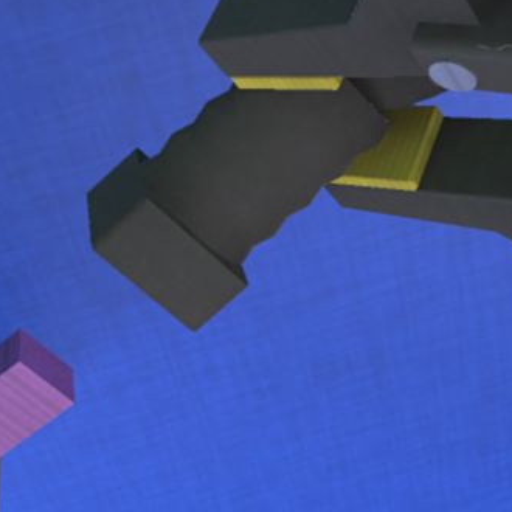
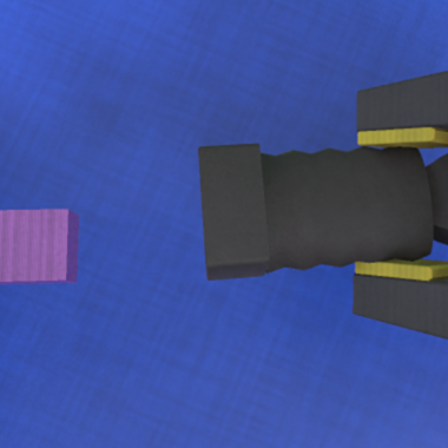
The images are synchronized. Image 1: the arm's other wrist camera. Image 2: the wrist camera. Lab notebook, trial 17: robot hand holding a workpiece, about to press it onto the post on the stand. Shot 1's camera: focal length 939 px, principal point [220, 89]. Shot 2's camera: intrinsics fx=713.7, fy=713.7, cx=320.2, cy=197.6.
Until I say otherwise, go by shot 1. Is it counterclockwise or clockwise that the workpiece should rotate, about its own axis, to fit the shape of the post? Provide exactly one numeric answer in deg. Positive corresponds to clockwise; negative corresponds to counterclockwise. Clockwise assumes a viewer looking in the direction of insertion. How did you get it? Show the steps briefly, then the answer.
Across its leading end, its midline runs from [86, 218] to [188, 302]
Matched to the post, that would run from [87, 221] to [187, 299]
So it's rolled about 4° clockwise
Final answer: -4

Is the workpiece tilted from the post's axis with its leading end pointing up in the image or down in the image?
down

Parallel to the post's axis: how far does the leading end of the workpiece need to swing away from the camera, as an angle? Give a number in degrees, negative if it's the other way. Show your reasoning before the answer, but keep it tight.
If it were straight, the workpiece would be seen about 70° from end-on
It's seen about 72° from end-on
Its tail end leans 72 - 70 = 2° away from the camera, so its leading end points toward the camera
Final answer: +2

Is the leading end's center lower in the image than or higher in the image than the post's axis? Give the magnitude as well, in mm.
3.9 mm higher

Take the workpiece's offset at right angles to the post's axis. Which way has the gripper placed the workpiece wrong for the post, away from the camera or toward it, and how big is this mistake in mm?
Toward the camera, 2.3 mm.

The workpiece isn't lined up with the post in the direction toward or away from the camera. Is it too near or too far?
Too near

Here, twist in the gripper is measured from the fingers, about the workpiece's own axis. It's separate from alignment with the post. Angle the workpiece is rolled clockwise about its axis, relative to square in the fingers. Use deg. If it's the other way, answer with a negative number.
+14

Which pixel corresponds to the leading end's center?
[138, 262]

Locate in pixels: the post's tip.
[47, 365]

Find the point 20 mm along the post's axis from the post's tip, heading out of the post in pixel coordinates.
[159, 283]

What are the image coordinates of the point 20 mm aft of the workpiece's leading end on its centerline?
[250, 162]

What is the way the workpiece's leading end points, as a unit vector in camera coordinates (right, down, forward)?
[-0.73, 0.67, 0.13]

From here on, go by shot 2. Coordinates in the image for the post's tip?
[72, 246]

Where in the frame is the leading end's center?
[202, 216]

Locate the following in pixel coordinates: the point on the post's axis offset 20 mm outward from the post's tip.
[201, 243]

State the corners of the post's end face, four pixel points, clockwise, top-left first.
[68, 209], [79, 215], [77, 282], [66, 280]

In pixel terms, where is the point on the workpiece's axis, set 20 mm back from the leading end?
[324, 207]

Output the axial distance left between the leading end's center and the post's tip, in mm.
20.2

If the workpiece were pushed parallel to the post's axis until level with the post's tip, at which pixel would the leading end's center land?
[74, 218]

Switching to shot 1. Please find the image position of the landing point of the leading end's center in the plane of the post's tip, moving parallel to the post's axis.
[24, 346]

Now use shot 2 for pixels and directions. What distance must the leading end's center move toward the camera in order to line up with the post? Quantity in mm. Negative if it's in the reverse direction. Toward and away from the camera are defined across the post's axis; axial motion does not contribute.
+0.9
